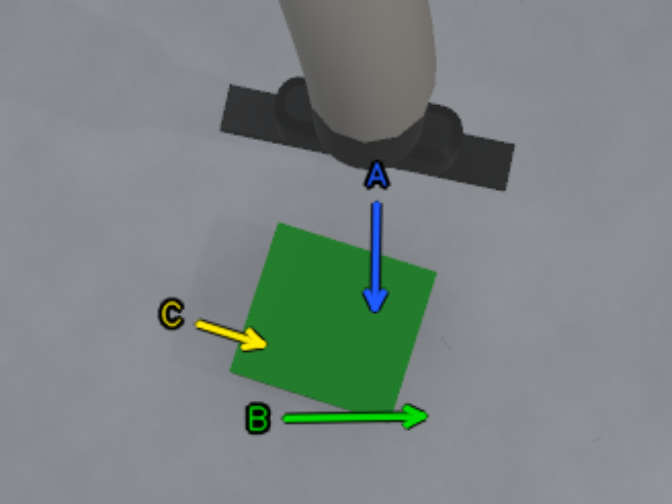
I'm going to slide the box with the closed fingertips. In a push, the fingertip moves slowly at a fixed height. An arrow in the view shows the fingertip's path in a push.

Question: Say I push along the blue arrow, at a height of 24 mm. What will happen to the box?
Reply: It slides, and turns clockwise by about 10° (seen from above).
